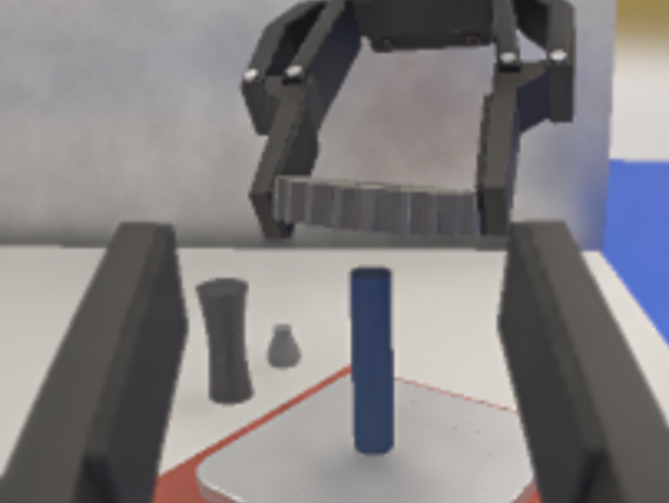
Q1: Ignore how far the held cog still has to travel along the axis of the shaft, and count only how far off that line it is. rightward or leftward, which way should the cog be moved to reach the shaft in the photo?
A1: leftward

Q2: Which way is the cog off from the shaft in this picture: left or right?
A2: right

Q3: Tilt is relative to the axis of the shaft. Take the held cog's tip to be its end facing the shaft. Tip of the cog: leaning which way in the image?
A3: Left

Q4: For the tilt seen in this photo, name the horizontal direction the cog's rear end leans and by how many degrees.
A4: Right, 5°

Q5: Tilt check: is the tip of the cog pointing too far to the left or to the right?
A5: left

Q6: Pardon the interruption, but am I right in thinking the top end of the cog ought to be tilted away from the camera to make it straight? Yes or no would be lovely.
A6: No
